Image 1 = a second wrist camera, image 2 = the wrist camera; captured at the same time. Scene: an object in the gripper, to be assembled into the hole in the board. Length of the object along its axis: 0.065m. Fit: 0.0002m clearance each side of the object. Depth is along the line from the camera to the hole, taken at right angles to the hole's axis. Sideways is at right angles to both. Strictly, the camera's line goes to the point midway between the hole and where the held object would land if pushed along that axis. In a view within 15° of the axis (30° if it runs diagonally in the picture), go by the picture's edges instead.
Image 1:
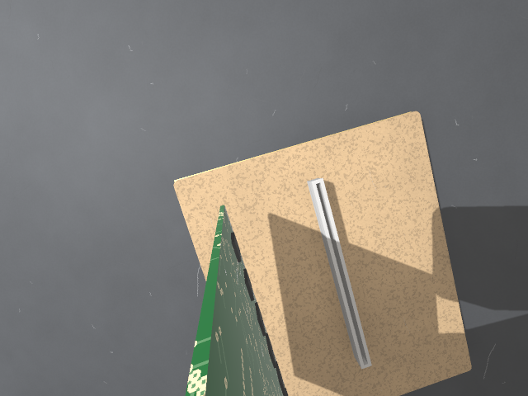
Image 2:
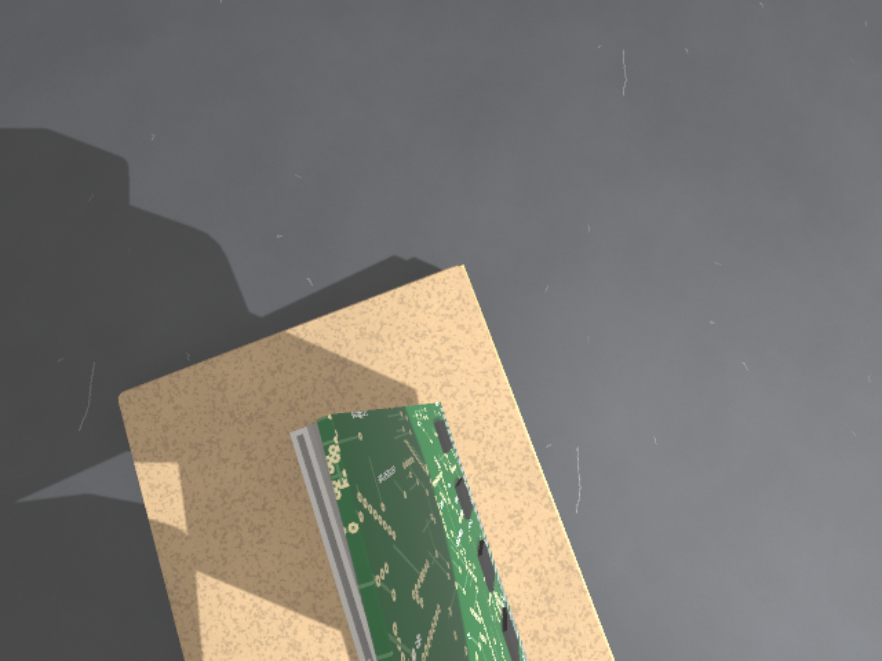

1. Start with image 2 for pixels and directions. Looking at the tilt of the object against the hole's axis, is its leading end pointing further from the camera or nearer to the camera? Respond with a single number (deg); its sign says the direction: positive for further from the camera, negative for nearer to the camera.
4
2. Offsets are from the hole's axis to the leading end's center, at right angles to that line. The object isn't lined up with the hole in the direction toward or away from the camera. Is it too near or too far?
Too near
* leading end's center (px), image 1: (255, 304)
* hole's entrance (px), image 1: (343, 278)
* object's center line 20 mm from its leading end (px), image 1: (263, 347)
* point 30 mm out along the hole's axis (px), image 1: (386, 323)
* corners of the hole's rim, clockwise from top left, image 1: (316, 187), (321, 186), (367, 360), (363, 361)
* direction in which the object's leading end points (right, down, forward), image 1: [-0.16, -0.19, 0.97]
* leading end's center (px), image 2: (496, 576)
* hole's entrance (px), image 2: (349, 594)
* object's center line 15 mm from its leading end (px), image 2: (494, 612)
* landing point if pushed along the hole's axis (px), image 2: (494, 563)
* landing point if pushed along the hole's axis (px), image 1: (255, 297)
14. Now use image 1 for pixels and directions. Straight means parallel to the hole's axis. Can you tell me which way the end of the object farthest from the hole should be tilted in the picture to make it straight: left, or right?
Left
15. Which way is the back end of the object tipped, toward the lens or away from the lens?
Away from the lens
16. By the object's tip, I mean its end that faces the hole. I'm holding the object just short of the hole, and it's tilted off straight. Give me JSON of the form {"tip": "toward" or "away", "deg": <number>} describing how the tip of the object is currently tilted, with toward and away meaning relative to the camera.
{"tip": "toward", "deg": 7}
